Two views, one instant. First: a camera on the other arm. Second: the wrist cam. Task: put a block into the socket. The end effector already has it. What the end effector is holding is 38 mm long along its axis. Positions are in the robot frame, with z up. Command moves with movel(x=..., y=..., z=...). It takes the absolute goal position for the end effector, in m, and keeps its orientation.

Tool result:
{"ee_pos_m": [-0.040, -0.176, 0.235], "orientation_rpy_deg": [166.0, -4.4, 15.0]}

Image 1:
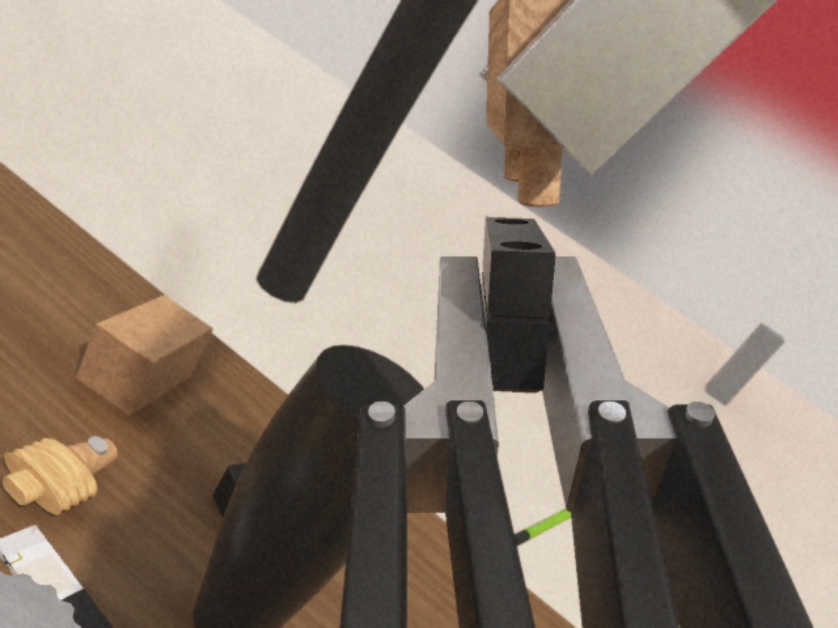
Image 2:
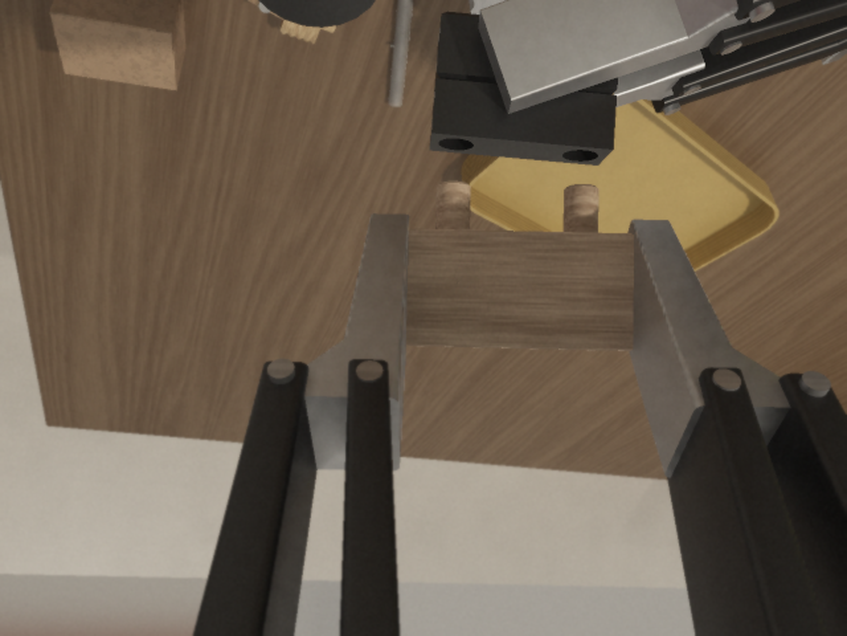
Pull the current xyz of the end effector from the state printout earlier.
[-0.040, -0.176, 0.235]
